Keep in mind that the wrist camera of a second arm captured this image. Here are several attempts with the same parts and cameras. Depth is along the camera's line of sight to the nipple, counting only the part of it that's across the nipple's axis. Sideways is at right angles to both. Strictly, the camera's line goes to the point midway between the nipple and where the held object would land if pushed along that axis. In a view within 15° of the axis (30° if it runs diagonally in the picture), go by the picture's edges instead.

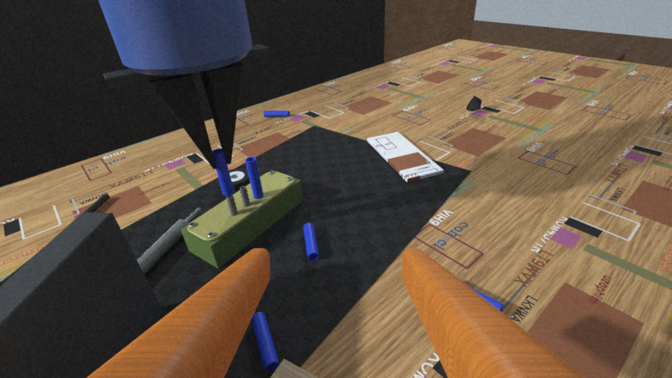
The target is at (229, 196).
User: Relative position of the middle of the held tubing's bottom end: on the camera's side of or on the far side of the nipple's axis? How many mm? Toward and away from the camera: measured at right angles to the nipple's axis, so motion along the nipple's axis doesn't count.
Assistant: 0 mm
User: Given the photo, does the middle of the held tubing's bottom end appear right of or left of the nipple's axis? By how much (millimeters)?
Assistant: 0 mm
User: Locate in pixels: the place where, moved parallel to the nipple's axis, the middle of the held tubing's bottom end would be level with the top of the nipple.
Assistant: (229, 196)
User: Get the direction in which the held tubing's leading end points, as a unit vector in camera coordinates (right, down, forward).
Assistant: [0.06, 0.83, 0.56]

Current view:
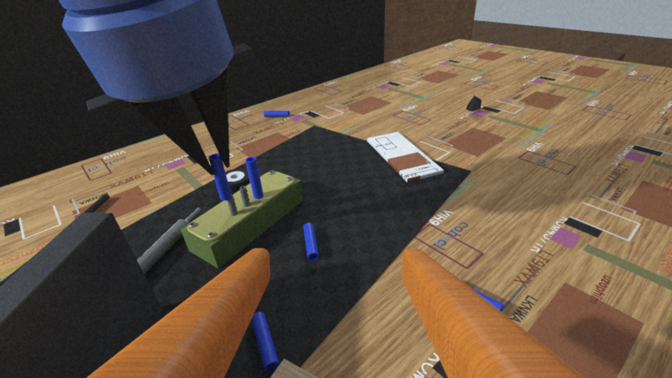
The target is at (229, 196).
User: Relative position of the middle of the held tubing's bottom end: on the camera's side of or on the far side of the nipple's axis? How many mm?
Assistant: 1 mm to the camera's side
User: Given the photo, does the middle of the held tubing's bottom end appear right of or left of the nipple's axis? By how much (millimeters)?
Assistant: 3 mm left
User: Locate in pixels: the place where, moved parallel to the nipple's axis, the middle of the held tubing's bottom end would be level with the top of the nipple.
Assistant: (226, 197)
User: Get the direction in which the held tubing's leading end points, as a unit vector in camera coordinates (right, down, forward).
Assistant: [0.06, 0.83, 0.56]

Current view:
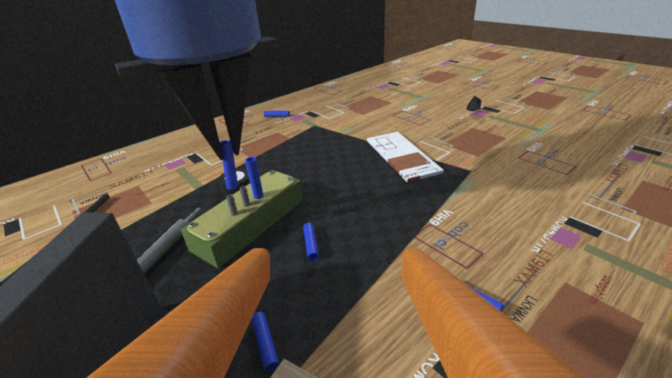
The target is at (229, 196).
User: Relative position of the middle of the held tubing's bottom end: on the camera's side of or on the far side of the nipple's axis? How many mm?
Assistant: 1 mm to the far side
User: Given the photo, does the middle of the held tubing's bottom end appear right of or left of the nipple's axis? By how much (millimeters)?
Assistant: 4 mm right
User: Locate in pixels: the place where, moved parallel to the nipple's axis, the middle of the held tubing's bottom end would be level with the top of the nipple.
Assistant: (234, 194)
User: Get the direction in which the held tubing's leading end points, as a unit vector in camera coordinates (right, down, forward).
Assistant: [0.01, 0.91, 0.42]

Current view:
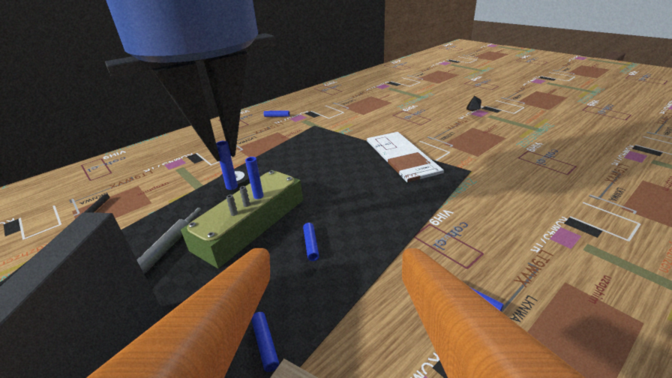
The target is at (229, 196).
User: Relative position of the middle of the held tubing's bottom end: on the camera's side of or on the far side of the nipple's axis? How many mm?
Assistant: 4 mm to the camera's side
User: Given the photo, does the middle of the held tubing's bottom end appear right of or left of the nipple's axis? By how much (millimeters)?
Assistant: 3 mm right
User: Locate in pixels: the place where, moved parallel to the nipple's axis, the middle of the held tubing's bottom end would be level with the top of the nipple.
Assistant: (234, 197)
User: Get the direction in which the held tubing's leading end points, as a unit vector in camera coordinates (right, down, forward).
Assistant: [0.04, 0.83, 0.56]
